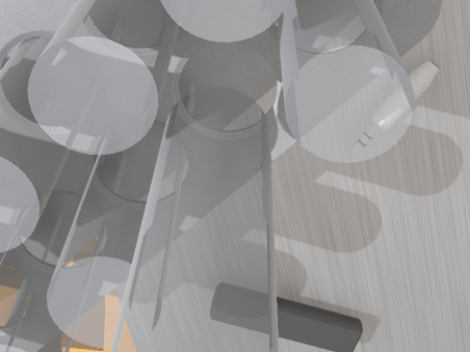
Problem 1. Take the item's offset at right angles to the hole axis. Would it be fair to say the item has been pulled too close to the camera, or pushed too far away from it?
pulled

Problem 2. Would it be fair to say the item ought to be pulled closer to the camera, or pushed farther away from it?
pushed

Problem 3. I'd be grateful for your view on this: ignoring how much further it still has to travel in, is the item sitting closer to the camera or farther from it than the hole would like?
closer

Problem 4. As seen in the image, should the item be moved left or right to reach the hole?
Right

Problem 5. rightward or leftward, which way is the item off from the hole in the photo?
leftward
